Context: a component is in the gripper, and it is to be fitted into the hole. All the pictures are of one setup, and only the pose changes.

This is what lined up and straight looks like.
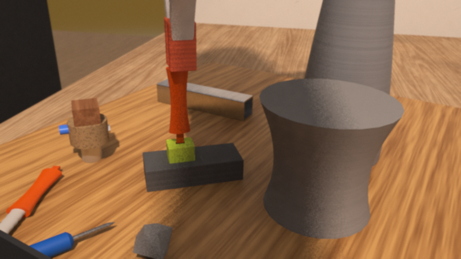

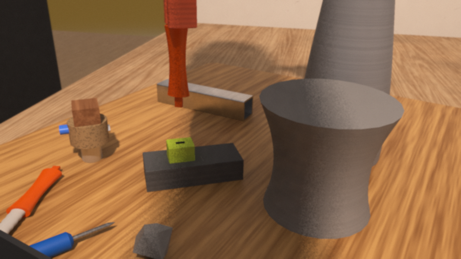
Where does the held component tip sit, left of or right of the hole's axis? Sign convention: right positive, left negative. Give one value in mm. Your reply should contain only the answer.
0.0
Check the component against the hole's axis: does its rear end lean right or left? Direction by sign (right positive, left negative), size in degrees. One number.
0.2
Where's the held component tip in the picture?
(178, 106)

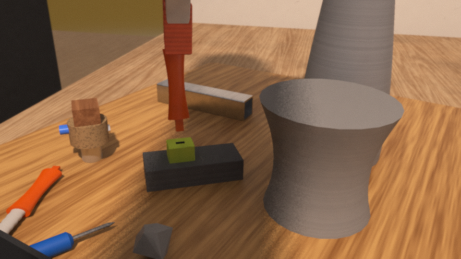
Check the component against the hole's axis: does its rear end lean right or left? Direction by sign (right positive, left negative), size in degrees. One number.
-1.9
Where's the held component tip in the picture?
(179, 131)

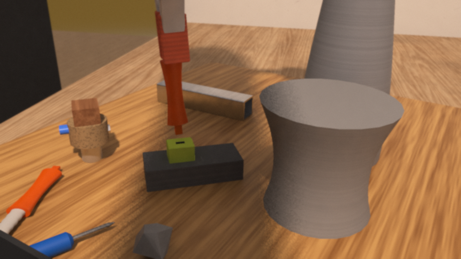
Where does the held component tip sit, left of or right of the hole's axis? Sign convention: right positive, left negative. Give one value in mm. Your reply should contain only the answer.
-0.6
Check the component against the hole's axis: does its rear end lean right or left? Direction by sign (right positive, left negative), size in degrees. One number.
-3.4
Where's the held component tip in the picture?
(178, 133)

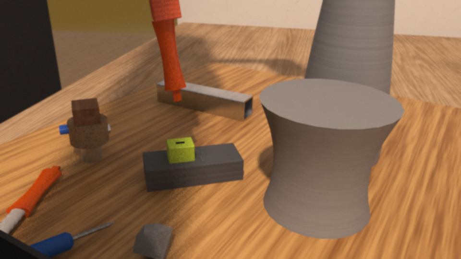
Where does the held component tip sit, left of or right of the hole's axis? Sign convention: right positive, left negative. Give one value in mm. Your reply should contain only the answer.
-0.5
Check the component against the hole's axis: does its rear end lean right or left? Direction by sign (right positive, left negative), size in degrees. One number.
-7.9
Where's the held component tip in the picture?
(177, 100)

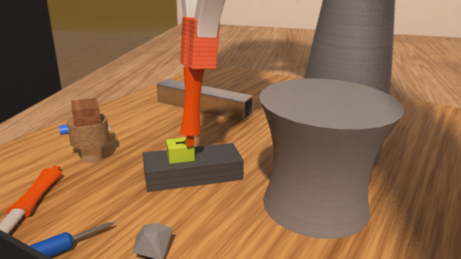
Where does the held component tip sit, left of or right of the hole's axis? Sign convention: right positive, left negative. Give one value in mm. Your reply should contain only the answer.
6.2
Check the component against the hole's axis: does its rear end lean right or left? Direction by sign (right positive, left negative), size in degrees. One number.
4.6
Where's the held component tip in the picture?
(189, 145)
